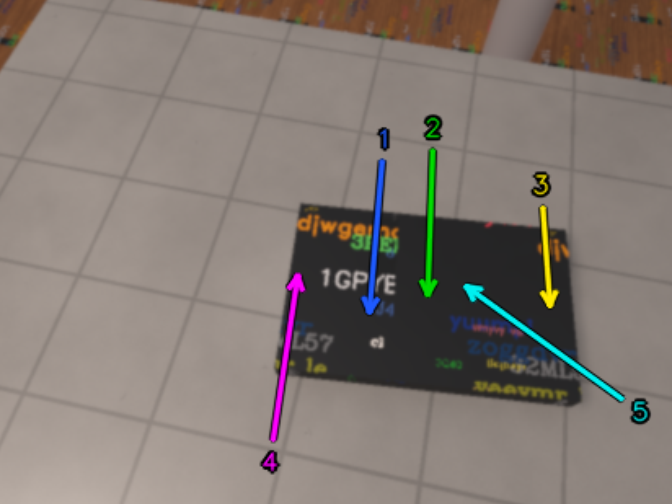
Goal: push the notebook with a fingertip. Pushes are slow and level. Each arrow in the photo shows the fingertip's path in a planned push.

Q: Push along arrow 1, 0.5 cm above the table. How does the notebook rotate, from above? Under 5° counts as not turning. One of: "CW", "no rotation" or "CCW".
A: CCW
